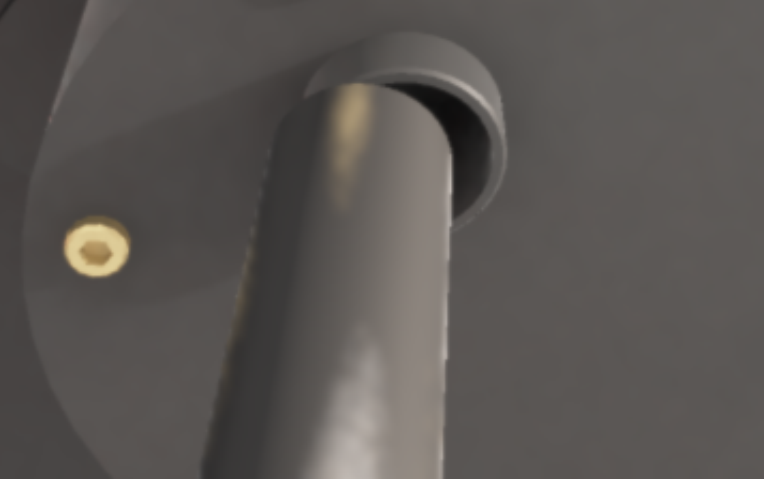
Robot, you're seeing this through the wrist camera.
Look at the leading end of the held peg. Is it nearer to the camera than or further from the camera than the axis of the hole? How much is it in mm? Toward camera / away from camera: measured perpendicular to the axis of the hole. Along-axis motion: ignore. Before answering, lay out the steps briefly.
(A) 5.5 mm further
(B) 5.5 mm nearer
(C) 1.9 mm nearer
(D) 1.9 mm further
Leading end at (360, 164), hole at (402, 159)
Gap along the axis ≈ 3.3 mm
Pushed straight in, it lands at (360, 144)
Its miss has a component of 16.6 px nearer to the camera
Scale that way ≈ 8.84 px/mm
Offset = 16.6 / 8.84 = 1.9 mm
Answer: C
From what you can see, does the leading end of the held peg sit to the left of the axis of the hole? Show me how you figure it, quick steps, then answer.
Leading end at (360, 164), hole at (402, 159)
Gap along the axis ≈ 3.3 mm
Pushed straight in, it lands at (360, 144)
Its miss has a component of 42.1 px to the left
Scale that way ≈ 10.52 px/mm
Offset = 42.1 / 10.52 = 4.0 mm
Answer: Yes
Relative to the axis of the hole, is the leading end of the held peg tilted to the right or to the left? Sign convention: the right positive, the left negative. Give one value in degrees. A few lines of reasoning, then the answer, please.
Leading end at (360, 164)
30 mm back along its center line: (333, 375)
If it were straight, that would be at (356, 385)
The difference has a component of 22.5 px to the left
At about 13.07 px/mm, that's 22.5 / 13.07 = 1.7 mm
Its rear end leans asin(1.7 / 30) = 3° that way, so its leading end points to the right
Answer: +3
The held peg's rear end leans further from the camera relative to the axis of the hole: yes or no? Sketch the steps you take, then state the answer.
If it were straight, the held peg would be seen about 34° from end-on
It's seen about 32° from end-on
Its rear end leans 34 - 32 = 2° nearer to the camera, so its leading end points further from the camera
Answer: No
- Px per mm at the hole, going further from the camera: 8.8
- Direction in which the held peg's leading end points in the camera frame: [-0.03, -0.37, 0.93]
